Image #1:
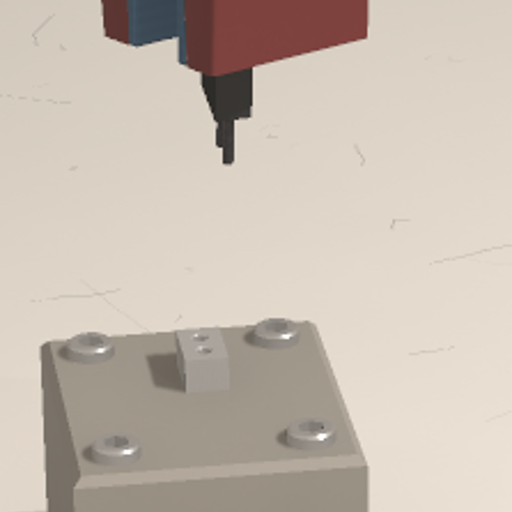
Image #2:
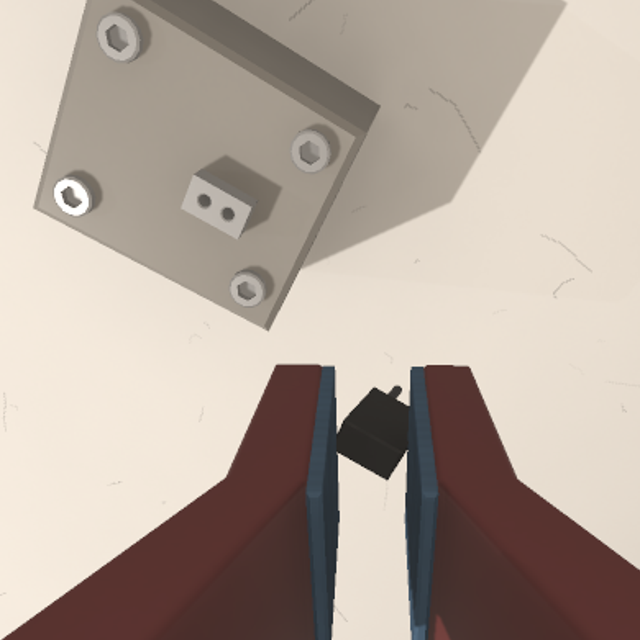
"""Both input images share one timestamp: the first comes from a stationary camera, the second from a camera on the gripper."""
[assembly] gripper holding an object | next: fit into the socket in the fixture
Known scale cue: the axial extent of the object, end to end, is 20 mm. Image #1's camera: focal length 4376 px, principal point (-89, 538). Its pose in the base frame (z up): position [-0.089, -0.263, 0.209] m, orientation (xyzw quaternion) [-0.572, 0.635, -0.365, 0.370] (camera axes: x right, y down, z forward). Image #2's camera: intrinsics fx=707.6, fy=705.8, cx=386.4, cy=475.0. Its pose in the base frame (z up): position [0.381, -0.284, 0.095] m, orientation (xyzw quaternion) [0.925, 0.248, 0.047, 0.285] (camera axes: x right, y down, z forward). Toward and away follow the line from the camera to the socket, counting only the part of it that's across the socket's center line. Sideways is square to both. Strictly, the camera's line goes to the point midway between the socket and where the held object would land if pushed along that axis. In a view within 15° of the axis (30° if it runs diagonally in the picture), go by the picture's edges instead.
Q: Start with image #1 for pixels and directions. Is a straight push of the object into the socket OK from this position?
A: No. Tilt the object's tail end 15° farther from the camera, pivoting on its tip. Twist it 5° clockwise, as seen from its tail end. Move the object 3.2 mm left and 35.8 mm closer to the camera. Then guide it straight in.
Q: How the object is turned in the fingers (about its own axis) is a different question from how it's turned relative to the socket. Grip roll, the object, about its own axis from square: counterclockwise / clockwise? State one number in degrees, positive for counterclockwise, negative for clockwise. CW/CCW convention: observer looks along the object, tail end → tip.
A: -24
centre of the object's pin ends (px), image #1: (224, 153)
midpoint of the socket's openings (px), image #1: (202, 343)
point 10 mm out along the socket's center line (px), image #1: (200, 264)
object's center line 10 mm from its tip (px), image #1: (226, 86)
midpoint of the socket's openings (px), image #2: (216, 207)
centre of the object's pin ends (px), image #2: (408, 395)
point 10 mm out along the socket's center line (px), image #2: (195, 226)
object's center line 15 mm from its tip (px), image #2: (378, 434)
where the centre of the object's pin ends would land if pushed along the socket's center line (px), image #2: (409, 370)
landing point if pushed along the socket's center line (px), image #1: (226, 218)
